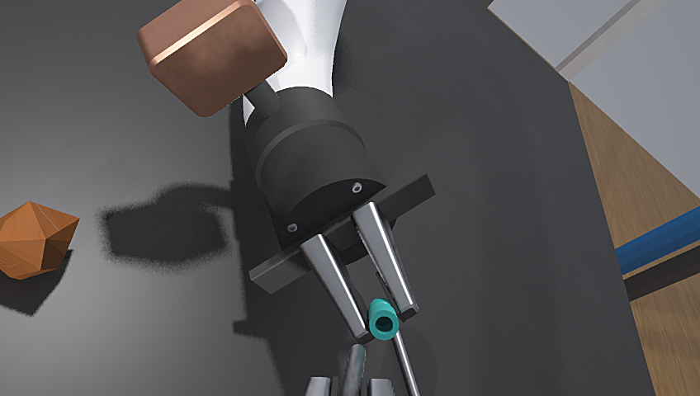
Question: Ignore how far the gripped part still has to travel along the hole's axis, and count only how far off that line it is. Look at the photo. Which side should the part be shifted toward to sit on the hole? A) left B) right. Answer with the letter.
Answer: B

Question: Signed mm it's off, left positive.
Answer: 10.0 mm

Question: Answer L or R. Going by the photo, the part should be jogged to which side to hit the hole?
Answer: R

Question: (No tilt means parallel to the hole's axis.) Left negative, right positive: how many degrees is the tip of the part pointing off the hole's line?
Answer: 3°

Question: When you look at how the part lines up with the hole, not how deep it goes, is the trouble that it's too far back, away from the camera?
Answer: Yes
